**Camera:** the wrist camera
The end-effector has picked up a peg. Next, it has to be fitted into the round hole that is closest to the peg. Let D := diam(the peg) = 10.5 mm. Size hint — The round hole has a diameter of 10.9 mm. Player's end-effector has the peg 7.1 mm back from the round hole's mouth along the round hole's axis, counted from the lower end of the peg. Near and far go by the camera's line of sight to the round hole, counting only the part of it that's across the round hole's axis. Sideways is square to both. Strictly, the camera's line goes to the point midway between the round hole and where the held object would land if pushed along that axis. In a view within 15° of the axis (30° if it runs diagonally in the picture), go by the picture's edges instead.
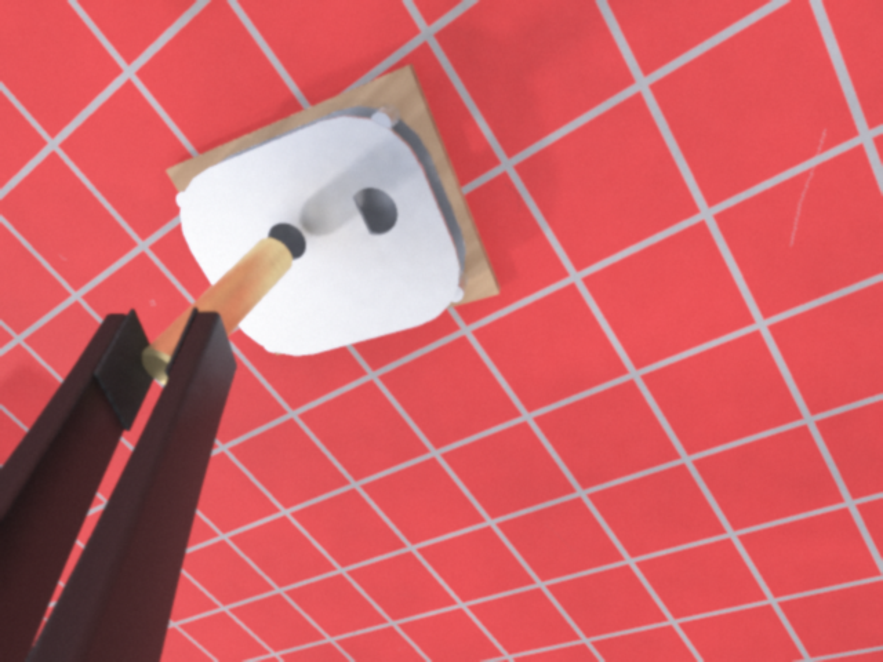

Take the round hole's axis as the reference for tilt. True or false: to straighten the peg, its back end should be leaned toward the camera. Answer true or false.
true
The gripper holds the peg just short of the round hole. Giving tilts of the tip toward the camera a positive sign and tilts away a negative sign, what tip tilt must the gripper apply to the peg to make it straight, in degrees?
-14°
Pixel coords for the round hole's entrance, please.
[286, 242]
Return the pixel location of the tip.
[276, 253]
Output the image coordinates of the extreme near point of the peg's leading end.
[284, 245]
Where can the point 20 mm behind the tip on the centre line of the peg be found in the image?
[230, 300]
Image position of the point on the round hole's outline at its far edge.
[274, 254]
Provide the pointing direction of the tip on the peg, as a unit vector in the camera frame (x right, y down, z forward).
[0.35, -0.63, 0.70]
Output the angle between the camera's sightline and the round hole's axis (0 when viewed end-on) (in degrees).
34
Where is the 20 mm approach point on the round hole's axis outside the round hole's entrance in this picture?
[253, 275]
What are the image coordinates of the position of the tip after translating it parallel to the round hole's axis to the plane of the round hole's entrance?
[286, 242]
